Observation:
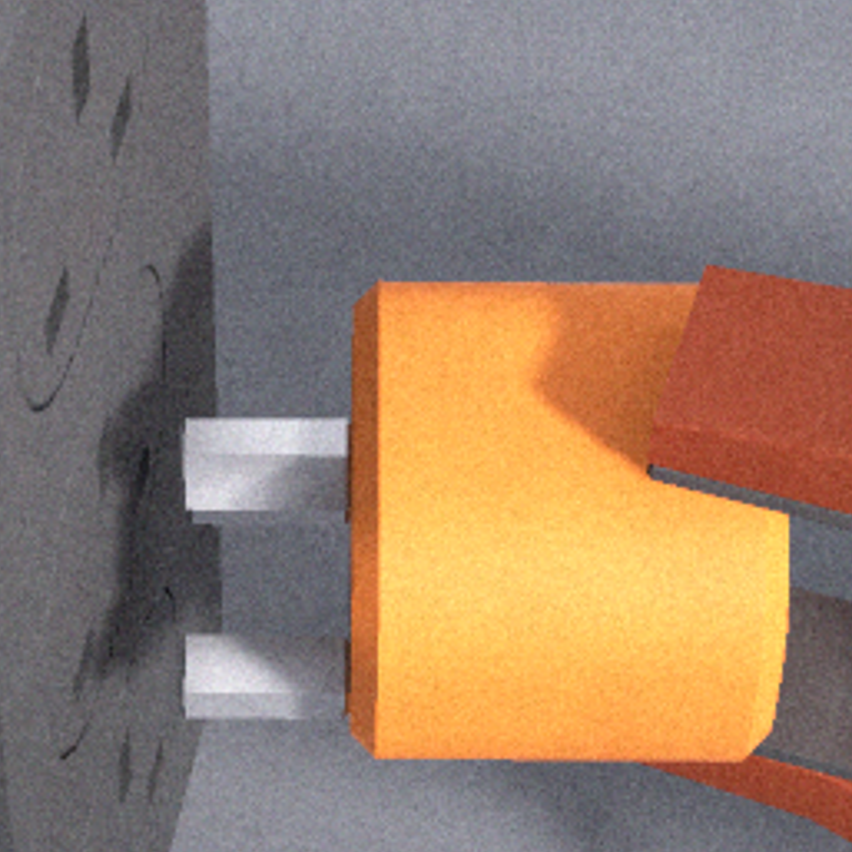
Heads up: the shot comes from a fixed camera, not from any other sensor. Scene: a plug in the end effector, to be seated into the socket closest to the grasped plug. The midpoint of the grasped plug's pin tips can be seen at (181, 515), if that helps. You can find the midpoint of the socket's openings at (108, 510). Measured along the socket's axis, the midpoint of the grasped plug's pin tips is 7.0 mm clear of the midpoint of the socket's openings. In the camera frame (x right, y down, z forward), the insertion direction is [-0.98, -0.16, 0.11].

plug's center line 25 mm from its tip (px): (457, 518)
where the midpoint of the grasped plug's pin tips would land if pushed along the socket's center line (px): (107, 503)

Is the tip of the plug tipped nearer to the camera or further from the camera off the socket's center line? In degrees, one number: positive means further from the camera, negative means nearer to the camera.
-7

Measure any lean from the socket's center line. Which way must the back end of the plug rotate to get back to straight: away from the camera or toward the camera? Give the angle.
Toward the camera, 7°

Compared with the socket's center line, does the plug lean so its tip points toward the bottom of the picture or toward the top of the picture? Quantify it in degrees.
9° down

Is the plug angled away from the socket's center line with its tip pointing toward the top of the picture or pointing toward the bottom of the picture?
down
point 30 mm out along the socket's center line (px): (432, 564)
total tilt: 11°
